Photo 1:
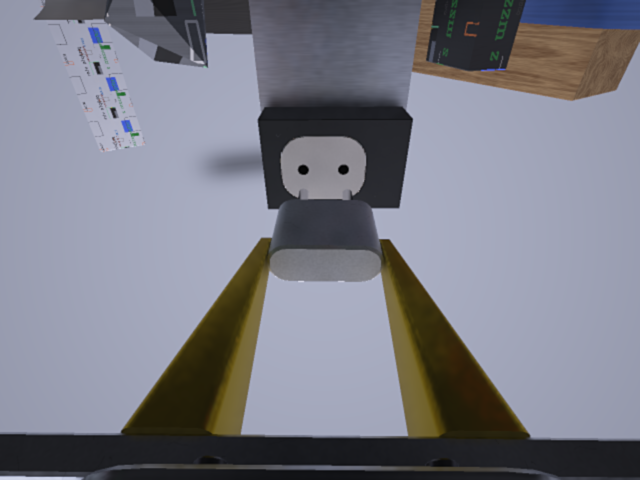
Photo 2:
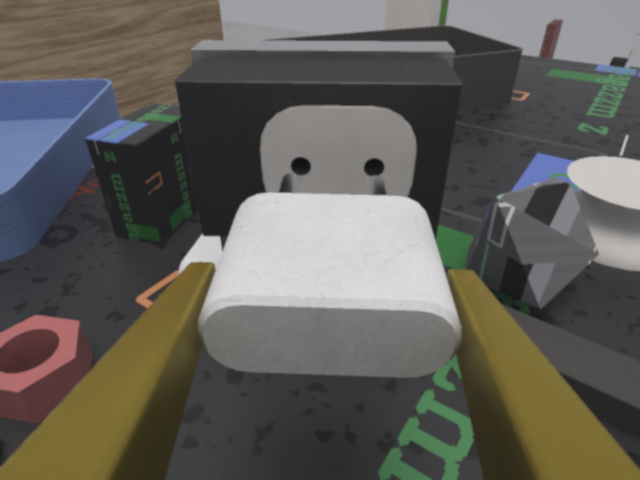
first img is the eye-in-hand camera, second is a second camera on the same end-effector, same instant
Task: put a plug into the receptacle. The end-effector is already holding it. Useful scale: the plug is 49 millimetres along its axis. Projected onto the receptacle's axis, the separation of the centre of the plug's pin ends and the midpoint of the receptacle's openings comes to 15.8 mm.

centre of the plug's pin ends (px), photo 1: [325, 192]
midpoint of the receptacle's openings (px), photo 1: [323, 169]
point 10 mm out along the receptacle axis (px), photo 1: [323, 178]
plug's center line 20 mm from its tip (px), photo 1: [325, 217]
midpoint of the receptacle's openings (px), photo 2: [337, 166]
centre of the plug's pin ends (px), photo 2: [333, 182]
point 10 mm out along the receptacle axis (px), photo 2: [336, 185]
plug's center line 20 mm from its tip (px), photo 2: [331, 230]
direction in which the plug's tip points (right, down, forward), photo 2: [0.04, -0.56, 0.82]
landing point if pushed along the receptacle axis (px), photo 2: [334, 152]
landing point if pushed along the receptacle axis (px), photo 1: [325, 177]

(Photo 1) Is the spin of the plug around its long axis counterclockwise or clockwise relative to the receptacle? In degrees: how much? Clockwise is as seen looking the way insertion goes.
1 degree clockwise

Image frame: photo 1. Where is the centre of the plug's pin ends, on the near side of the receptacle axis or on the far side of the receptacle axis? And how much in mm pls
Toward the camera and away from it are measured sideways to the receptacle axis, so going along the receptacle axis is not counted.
3.9 mm to the far side

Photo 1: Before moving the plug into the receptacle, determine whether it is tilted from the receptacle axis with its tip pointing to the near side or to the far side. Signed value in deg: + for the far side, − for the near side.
-1

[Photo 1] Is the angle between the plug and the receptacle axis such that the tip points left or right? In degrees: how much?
1 degree right

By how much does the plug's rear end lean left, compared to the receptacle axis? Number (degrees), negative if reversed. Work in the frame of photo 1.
1

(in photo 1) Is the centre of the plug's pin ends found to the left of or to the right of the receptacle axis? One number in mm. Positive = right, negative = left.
0.6

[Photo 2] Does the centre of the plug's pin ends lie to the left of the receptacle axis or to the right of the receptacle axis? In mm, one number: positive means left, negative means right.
0.9

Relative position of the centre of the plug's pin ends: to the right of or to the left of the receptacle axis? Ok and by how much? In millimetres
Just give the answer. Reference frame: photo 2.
0.9 mm left

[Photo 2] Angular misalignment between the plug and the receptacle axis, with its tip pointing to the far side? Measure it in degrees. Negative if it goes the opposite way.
1
